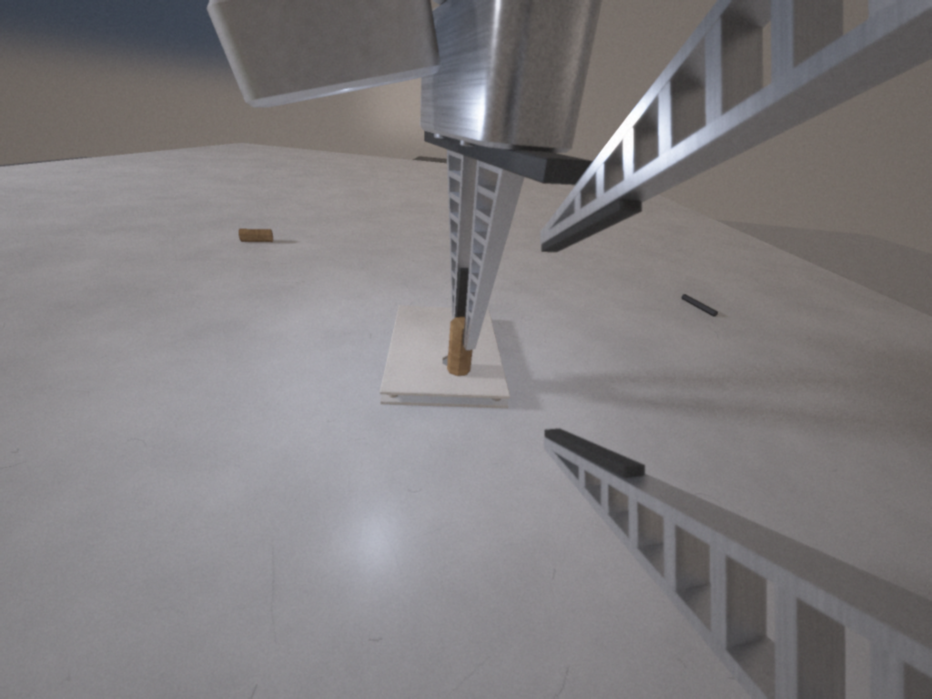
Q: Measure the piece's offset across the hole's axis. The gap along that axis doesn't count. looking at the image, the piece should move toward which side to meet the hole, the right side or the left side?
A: the left side
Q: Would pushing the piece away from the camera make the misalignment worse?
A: No
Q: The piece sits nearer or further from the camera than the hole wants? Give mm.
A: Nearer, 8.4 mm.
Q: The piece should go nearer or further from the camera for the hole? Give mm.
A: Further, 8.4 mm.
